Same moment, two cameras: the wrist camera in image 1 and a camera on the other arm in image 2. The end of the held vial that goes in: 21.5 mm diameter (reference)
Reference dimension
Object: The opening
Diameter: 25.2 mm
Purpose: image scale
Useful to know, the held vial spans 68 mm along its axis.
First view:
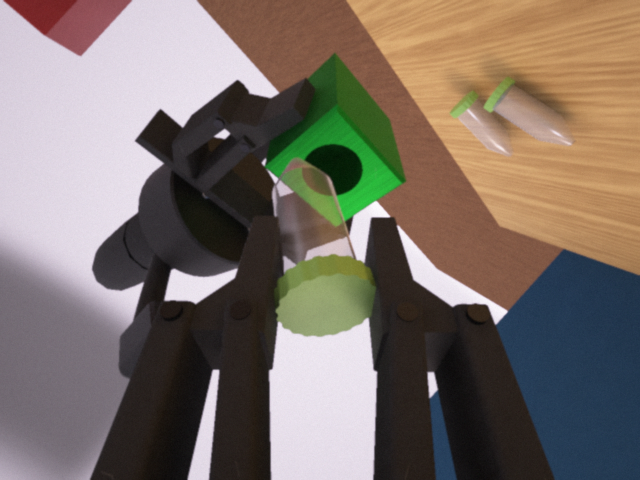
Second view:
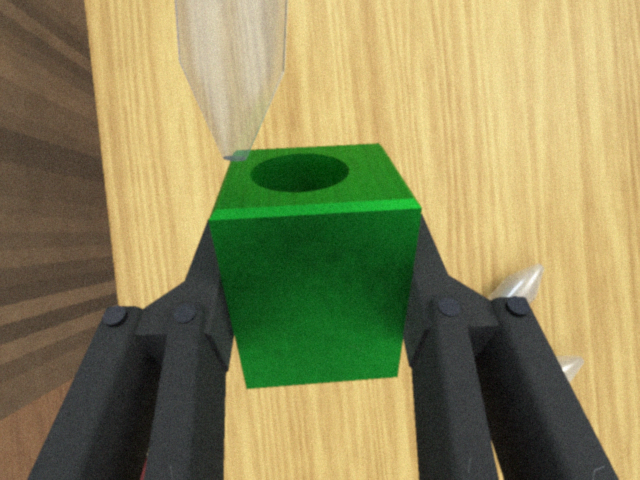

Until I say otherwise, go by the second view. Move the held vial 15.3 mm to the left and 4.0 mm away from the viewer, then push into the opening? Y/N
No. That move goes the wrong way. Swing the held vial's rear end 8 deg to the left and 7 deg toward the viewer, pivoting on its leading end. Move the held vial 15.3 mm to the right and 4.0 mm away from the viewer. Then push it straight in.

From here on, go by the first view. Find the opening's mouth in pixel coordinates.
(332, 171)

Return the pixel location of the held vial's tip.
(296, 163)

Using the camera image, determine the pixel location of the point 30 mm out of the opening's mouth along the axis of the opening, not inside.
(333, 218)

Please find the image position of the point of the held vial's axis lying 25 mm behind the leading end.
(305, 203)

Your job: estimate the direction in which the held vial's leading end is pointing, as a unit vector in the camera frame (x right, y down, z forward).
[-0.16, -0.69, 0.70]

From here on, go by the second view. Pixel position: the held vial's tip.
(234, 158)

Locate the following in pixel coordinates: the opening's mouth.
(299, 170)

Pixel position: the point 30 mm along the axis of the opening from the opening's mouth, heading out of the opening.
(291, 36)

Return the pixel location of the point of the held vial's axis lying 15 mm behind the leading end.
(233, 88)

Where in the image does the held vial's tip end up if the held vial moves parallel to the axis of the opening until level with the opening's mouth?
(238, 182)

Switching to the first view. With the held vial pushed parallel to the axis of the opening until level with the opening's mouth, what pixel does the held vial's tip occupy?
(297, 155)

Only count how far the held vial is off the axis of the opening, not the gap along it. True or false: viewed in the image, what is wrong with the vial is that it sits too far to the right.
False
